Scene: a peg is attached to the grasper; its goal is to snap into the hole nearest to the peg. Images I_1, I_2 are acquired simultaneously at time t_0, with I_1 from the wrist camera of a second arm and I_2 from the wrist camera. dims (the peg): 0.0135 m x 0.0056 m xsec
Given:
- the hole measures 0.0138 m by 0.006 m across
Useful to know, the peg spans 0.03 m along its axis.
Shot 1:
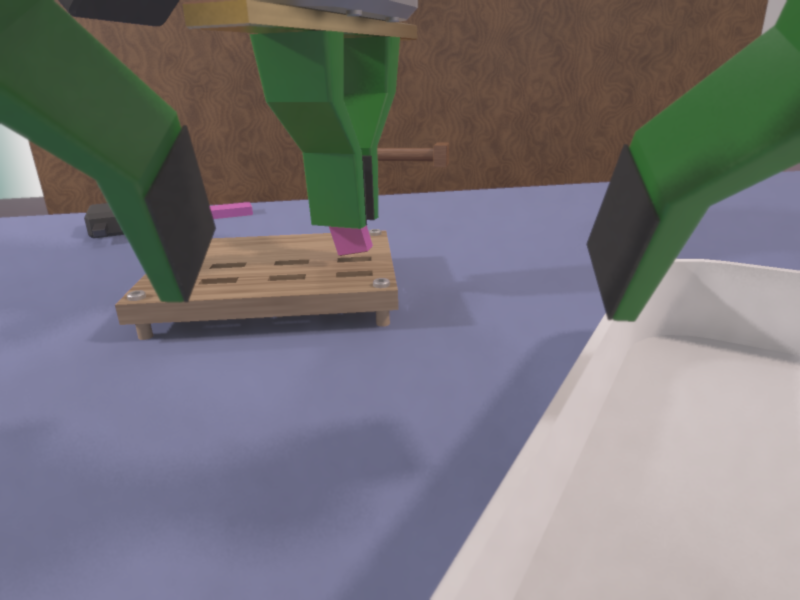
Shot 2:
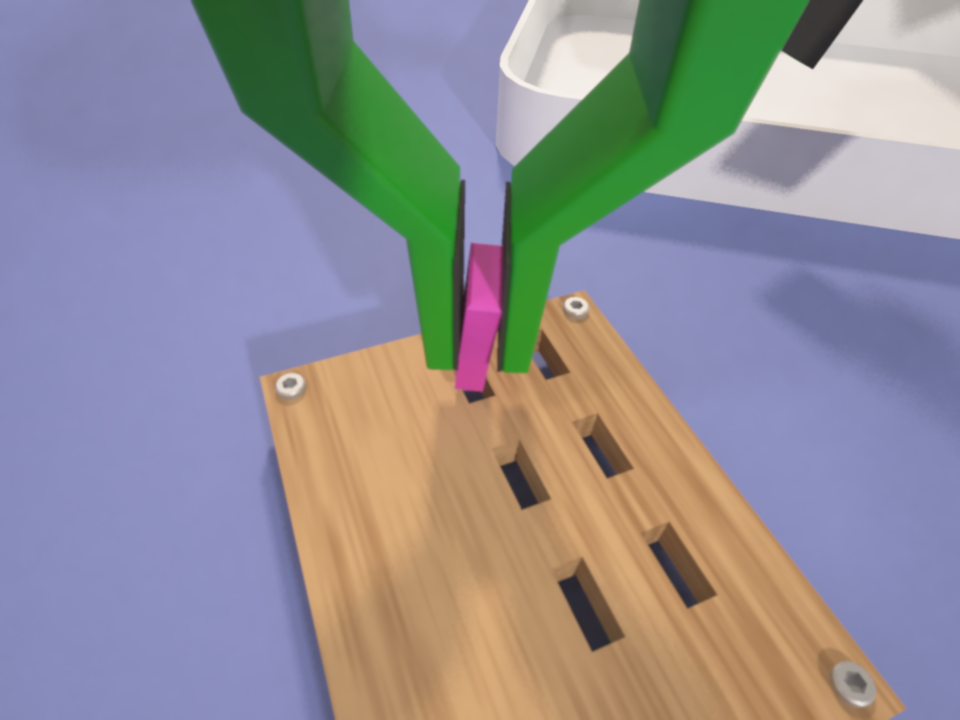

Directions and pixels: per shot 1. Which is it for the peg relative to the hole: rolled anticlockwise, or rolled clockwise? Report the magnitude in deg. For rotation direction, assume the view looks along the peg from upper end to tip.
Clockwise, 24°
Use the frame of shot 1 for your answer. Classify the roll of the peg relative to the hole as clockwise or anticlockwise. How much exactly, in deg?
Clockwise, 24°
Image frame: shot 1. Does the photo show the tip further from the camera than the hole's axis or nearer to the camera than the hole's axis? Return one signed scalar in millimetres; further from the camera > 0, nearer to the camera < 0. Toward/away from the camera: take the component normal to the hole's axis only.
-0.3
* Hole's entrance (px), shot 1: (354, 259)
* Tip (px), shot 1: (355, 251)
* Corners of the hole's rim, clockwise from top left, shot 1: (337, 257), (371, 256), (371, 260), (337, 262)
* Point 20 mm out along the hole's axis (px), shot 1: (351, 210)
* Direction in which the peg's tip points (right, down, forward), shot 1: [0.26, 0.89, 0.37]
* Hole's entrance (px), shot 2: (469, 375)
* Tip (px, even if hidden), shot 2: (470, 362)
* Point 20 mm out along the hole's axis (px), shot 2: (471, 305)
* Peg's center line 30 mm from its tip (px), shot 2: (485, 276)
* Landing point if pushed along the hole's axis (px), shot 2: (469, 372)
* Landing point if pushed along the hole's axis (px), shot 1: (356, 259)
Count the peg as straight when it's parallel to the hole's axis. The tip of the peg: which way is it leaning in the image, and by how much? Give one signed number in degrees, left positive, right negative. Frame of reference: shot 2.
4°
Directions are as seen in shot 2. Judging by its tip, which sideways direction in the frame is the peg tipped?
Left
